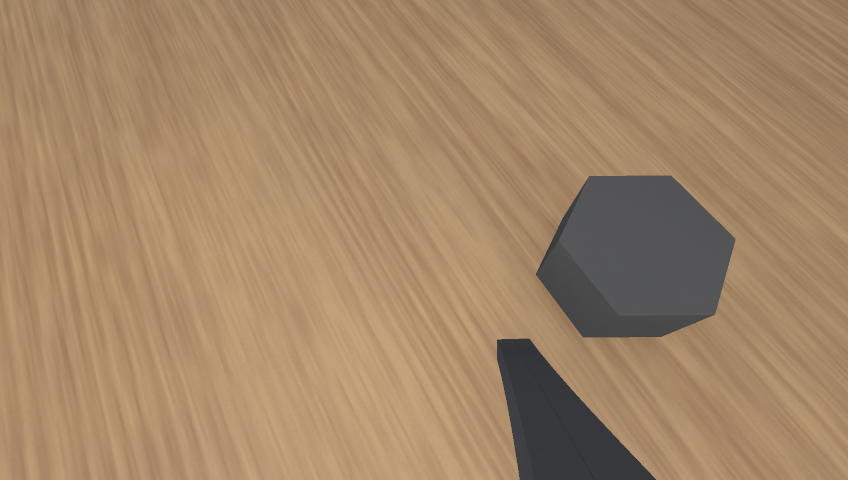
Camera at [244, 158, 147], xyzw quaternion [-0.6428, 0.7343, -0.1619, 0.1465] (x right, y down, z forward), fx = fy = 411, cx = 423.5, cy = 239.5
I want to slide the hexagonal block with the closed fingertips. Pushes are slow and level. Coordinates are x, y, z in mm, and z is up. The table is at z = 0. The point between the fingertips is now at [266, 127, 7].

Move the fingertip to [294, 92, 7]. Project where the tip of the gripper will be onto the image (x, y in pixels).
[587, 259]

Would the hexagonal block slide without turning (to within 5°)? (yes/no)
no
